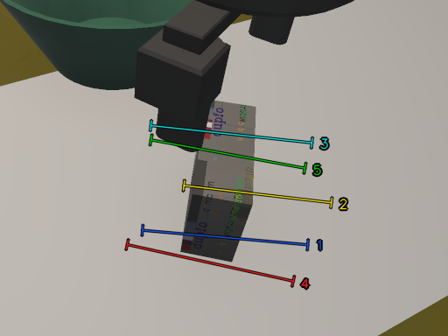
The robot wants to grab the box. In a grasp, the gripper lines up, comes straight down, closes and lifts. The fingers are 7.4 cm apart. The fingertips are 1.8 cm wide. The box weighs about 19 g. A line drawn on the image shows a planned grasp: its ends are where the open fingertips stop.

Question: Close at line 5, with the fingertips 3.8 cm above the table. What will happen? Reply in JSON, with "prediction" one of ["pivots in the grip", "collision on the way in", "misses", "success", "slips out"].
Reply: {"prediction": "success"}
